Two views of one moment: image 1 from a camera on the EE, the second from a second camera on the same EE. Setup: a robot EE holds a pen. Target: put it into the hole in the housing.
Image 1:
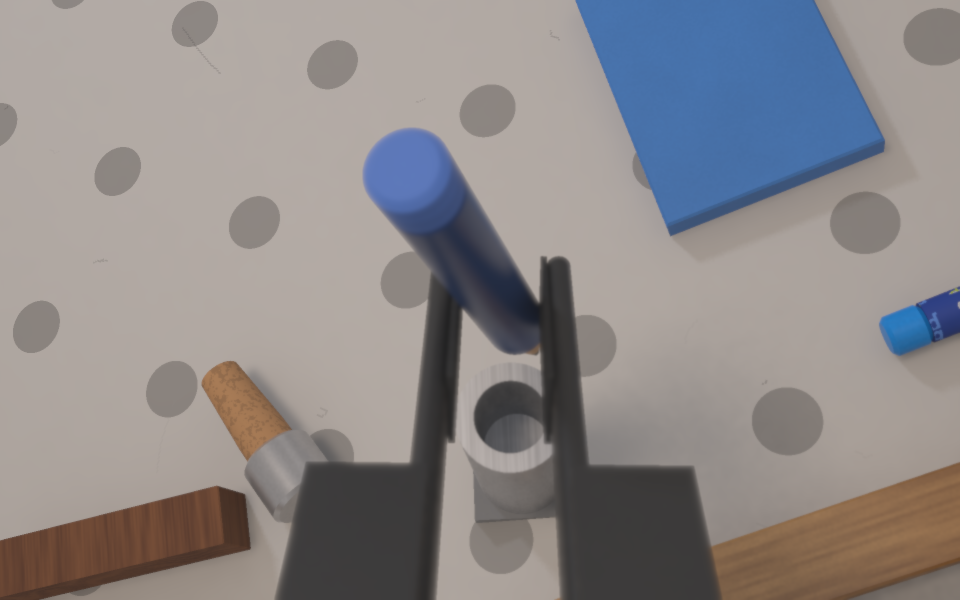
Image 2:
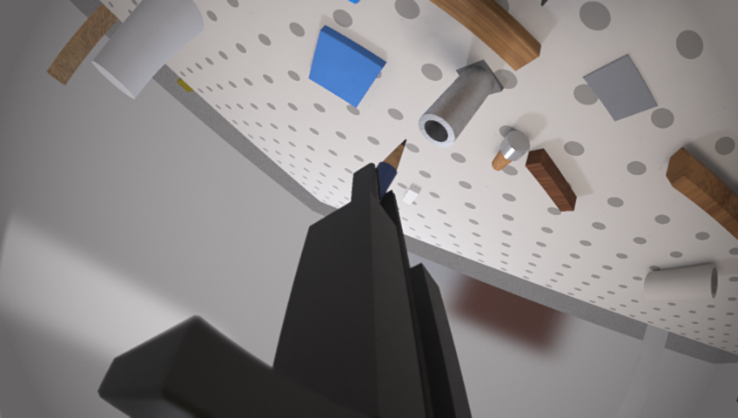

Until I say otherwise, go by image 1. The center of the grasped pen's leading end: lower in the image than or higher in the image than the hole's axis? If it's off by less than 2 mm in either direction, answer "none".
higher

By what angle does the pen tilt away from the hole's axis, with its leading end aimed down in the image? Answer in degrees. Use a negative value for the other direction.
-1

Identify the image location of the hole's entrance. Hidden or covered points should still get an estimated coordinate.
[510, 416]

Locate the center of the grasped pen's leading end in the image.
[536, 352]

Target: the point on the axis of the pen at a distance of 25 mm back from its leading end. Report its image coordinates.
[509, 314]

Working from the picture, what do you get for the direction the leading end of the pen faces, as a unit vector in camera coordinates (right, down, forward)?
[0.22, 0.29, 0.93]

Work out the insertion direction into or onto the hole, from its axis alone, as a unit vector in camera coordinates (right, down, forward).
[0.07, 0.32, 0.95]

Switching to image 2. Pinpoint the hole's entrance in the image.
[435, 131]

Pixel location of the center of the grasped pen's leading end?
[405, 139]

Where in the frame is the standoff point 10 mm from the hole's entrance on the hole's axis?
[426, 143]

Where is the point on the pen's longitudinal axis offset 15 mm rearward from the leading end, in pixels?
[391, 162]

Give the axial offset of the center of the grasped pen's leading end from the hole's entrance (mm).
12.2

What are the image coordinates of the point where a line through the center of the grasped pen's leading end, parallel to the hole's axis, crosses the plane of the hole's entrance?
[418, 125]

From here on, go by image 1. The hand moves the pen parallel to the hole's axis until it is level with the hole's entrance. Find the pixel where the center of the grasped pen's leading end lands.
[537, 370]

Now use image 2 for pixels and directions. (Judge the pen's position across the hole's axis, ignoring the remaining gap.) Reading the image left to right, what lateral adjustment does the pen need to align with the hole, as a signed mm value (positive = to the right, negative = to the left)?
+8.6 mm
